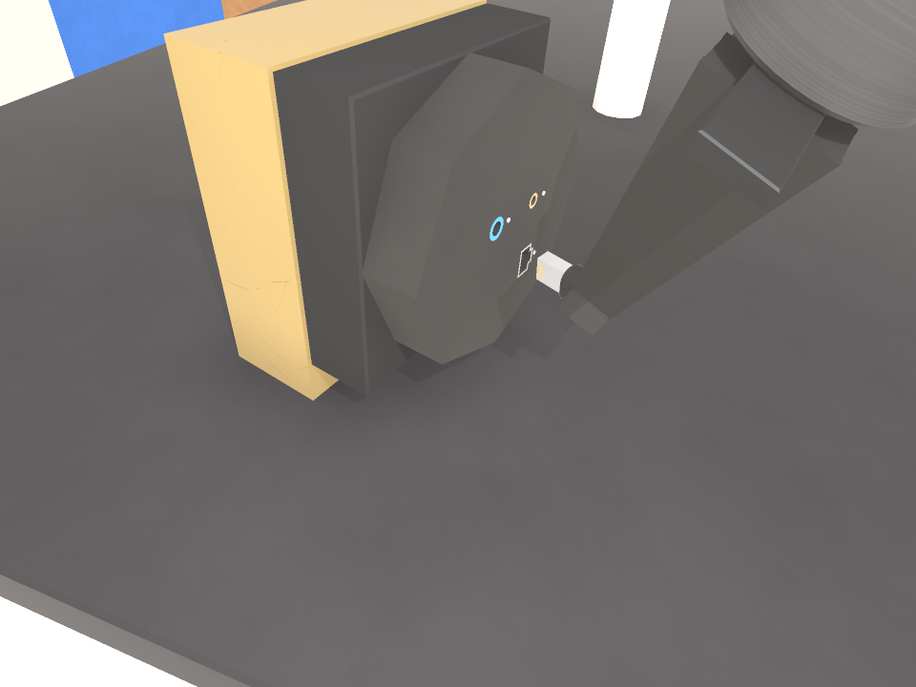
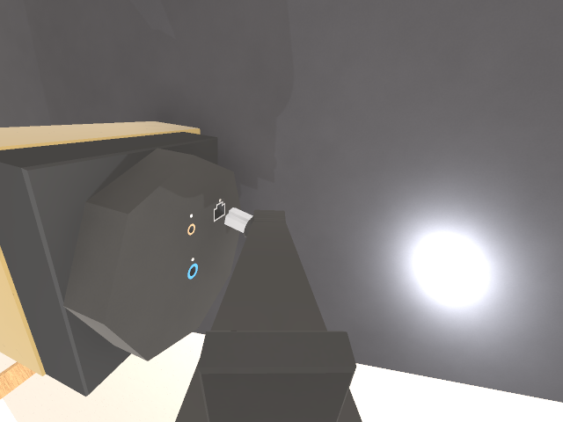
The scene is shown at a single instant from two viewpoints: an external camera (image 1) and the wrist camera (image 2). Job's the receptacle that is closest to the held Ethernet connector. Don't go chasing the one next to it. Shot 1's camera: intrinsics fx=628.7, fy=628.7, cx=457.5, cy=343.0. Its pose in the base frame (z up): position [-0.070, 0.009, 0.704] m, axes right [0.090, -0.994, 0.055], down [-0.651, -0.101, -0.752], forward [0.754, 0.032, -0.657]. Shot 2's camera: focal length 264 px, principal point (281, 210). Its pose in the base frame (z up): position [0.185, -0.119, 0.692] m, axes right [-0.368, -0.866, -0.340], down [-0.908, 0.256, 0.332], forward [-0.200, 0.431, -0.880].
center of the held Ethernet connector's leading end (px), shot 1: (541, 264)
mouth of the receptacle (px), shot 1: (524, 260)
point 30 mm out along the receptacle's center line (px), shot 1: (586, 285)
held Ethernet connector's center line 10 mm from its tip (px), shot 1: (559, 275)
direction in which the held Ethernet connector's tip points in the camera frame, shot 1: [-0.69, -0.51, 0.51]
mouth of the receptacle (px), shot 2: (219, 212)
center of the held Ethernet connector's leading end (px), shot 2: (229, 215)
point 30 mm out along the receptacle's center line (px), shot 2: (260, 222)
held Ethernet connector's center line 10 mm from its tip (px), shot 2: (243, 221)
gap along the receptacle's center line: 8 mm
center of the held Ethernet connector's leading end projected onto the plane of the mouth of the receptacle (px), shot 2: (218, 212)
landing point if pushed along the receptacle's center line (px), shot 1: (524, 258)
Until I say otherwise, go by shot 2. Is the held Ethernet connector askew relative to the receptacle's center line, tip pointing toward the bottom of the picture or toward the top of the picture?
up
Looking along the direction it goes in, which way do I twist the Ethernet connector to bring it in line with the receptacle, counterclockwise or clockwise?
Twist it 8° clockwise.
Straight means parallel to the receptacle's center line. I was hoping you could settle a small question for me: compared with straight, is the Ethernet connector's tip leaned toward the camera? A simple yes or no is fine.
Yes
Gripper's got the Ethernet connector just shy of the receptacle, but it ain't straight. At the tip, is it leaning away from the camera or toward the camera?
Toward
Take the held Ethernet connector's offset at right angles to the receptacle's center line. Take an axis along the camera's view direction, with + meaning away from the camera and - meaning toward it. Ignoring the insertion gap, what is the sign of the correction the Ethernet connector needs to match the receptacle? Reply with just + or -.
+
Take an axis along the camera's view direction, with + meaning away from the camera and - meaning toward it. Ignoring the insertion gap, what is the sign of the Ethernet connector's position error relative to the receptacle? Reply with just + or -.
-
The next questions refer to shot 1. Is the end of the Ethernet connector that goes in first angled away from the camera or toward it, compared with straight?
away
